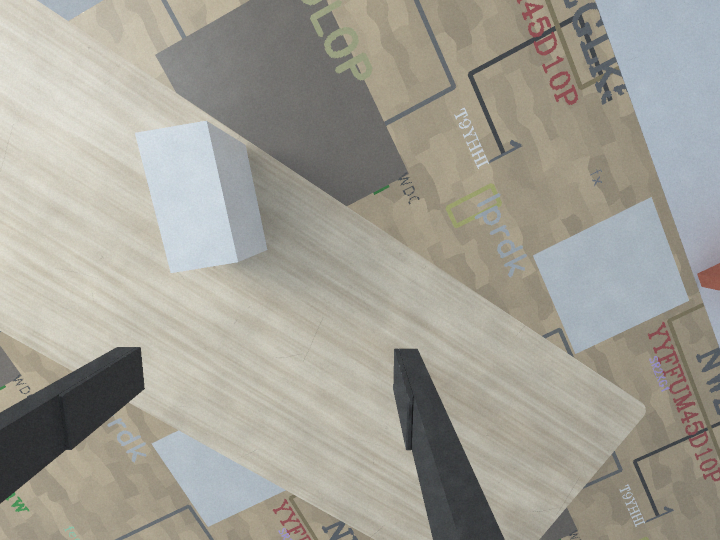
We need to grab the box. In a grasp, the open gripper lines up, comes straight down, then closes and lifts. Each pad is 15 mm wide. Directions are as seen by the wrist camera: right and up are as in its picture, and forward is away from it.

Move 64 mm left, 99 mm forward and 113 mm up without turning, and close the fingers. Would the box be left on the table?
No.

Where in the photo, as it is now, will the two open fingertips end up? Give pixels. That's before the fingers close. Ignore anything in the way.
(139, 139) and (275, 141)

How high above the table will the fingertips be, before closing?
28 mm

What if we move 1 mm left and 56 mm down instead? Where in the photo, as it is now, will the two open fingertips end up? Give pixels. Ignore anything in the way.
(141, 535) and (391, 535)

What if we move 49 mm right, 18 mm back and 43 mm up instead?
(280, 233) and (573, 235)
